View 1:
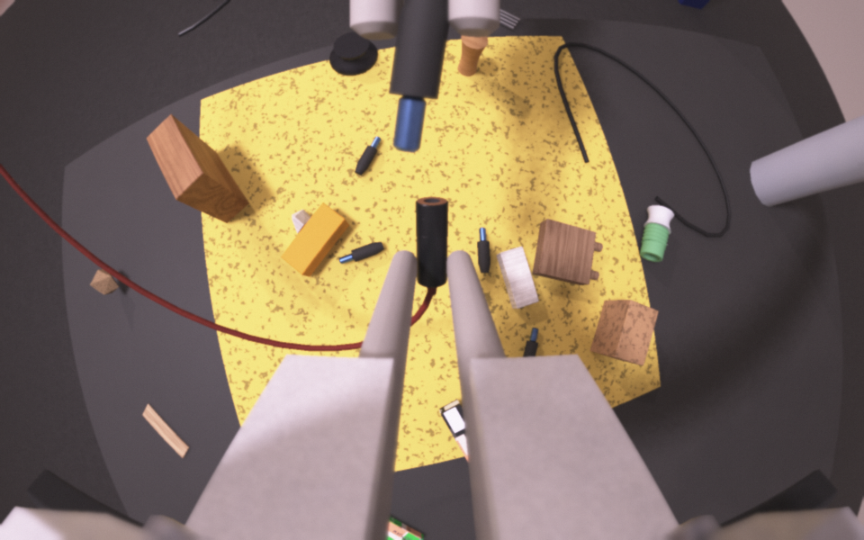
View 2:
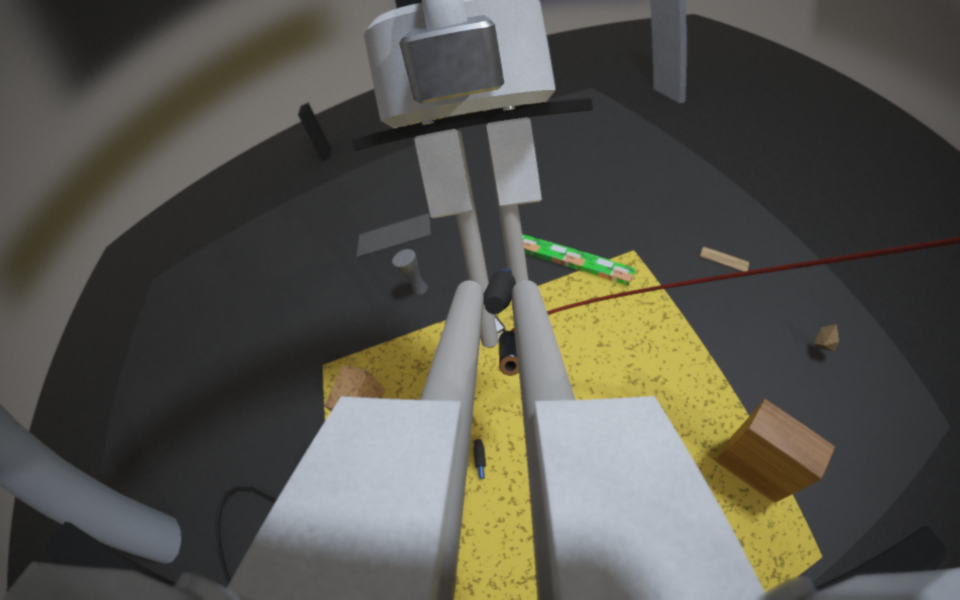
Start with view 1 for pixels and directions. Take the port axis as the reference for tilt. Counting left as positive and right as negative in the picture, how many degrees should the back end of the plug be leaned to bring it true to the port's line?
8°
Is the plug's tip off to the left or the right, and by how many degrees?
The left, 8°
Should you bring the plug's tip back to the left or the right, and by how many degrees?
The right, 8°
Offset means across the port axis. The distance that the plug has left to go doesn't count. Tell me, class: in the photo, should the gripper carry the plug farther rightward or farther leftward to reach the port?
It should carry it farther rightward.
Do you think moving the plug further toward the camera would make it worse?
Yes
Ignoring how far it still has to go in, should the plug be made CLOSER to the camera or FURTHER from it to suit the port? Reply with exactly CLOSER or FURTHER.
FURTHER
